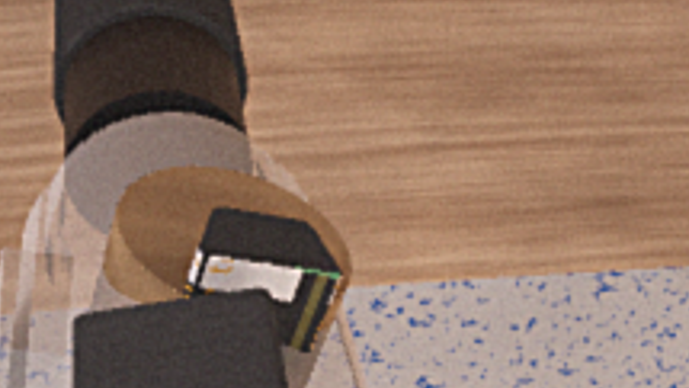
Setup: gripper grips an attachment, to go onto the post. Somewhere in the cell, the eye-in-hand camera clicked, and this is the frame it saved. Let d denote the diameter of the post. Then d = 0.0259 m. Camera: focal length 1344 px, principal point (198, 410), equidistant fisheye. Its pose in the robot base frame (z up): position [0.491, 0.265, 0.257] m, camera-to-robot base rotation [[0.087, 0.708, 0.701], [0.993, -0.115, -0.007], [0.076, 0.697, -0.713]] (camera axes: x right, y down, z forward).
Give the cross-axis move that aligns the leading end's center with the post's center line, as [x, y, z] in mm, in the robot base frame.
[0.3, -0.5, 0.0]
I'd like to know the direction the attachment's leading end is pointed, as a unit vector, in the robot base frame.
[0.00, 0.00, -1.00]
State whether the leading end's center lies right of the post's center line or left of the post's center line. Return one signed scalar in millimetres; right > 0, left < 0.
0
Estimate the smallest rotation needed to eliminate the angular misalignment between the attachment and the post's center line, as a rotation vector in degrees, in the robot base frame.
[0, 0, 0]
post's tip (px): (158, 171)
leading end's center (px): (166, 213)
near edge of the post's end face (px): (150, 91)
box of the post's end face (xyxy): [64, 90, 252, 246]
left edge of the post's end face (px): (64, 181)
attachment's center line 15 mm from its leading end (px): (173, 285)
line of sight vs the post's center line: 34°
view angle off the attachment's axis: 36°
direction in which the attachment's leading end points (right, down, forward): [-0.08, -0.70, 0.71]
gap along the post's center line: 10 mm
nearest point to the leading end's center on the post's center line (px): (162, 215)
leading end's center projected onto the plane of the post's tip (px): (161, 169)
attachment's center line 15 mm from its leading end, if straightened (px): (173, 285)
